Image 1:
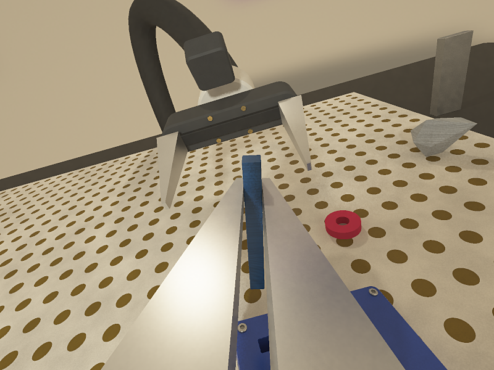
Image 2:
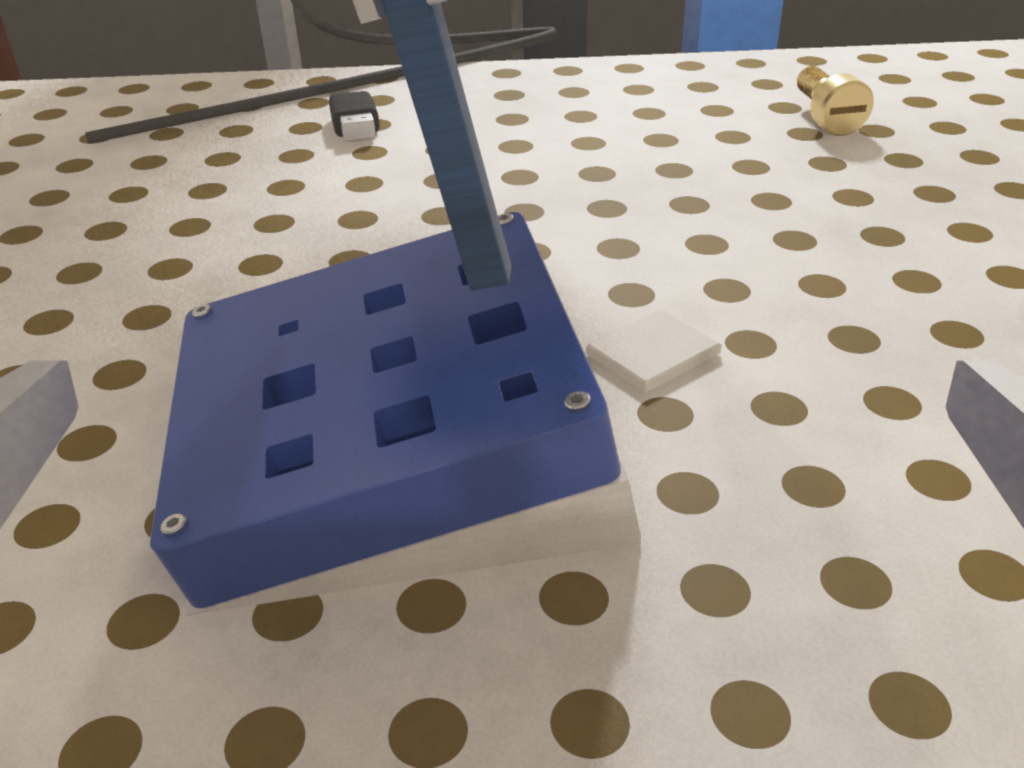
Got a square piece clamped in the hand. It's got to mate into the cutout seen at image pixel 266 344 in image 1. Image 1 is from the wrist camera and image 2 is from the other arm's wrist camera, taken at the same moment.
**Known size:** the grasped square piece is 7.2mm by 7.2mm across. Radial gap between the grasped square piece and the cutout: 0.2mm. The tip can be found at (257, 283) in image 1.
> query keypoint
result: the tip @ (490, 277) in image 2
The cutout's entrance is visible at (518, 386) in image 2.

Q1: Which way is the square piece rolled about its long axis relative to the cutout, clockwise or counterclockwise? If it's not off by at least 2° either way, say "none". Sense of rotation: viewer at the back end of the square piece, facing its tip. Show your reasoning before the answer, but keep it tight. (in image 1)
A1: Across its tip, its midline runs from (250, 283) to (264, 283)
Matched to the cutout, that would run from (250, 284) to (264, 281)
So it's rolled about 14° clockwise
=> Clockwise
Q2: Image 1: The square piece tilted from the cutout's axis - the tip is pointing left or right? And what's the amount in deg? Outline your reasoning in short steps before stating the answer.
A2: Tip at (257, 283)
50 mm back along its center line: (253, 199)
If it were straight, that would be at (252, 198)
The difference has a component of 0.7 px right
At about 2.41 px/mm, that's 0.7 / 2.41 = 0.3 mm
Its back end leans asin(0.3 / 50) = 0° that way
=> 0°
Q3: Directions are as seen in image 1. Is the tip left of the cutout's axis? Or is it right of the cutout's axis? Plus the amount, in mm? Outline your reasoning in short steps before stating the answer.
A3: Tip at (257, 283), cutout at (266, 344)
Gap along the axis ≈ 34.0 mm
Pushed straight in, it lands at (259, 325)
Its miss has a component of 5.6 px left
Scale that way ≈ 1.82 px/mm
Offset = 5.6 / 1.82 = 3.1 mm
=> Left, 3.1 mm
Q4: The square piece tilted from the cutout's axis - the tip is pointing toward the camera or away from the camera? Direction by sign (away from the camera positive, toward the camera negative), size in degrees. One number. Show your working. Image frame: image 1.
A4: Tip at (257, 283)
50 mm back along its center line: (253, 199)
If it were straight, that would be at (252, 198)
The difference has a component of 1.4 px toward the camera
At about 1.22 px/mm, that's 1.4 / 1.22 = 1.1 mm
Its back end leans asin(1.1 / 50) = 1° that way, so its tip points away from the camera
=> +1
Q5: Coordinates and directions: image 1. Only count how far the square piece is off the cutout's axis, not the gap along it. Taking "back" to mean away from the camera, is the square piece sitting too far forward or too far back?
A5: too far back
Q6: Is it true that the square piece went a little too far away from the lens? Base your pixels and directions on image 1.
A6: Yes
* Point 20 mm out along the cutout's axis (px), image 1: (265, 319)
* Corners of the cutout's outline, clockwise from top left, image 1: (257, 339), (270, 335), (275, 349), (261, 353)
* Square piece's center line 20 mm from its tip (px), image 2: (462, 177)
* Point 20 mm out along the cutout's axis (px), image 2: (495, 309)
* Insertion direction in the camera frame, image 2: [0.22, 0.76, 0.61]
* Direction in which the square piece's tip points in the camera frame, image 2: [0.23, 0.77, 0.59]
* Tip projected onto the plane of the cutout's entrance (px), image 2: (530, 416)
